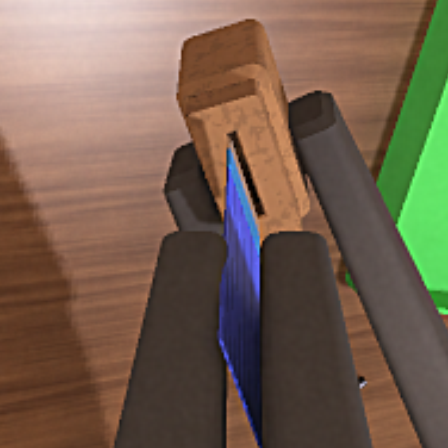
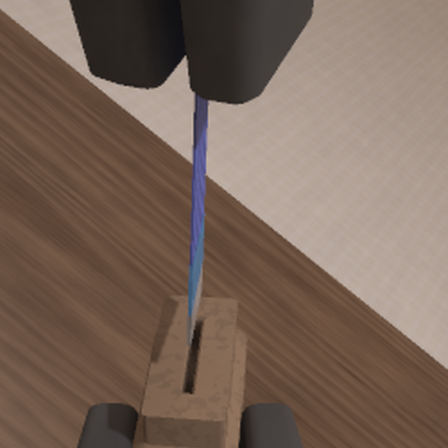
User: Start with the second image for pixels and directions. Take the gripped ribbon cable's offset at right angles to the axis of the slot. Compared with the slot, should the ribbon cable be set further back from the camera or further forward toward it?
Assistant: Further forward
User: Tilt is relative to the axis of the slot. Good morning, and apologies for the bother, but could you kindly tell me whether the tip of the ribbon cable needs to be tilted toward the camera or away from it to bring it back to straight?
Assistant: Away
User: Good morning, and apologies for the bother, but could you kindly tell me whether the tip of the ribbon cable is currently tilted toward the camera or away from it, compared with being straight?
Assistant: Toward
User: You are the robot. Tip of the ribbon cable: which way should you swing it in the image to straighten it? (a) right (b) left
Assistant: a
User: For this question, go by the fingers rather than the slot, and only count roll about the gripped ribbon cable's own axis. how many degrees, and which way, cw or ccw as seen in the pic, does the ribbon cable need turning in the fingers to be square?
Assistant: 17° cw
